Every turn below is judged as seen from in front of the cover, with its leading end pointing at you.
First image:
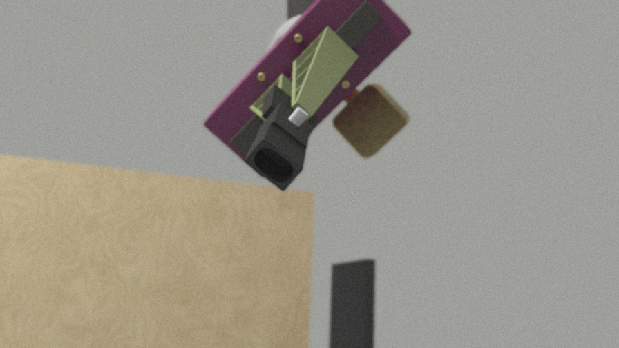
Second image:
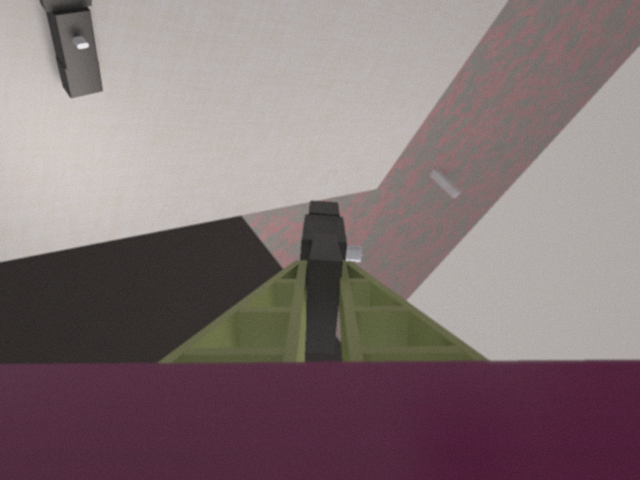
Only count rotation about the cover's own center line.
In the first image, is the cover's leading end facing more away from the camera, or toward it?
Toward
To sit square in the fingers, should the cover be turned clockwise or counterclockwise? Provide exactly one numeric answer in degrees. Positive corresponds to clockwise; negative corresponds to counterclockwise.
5
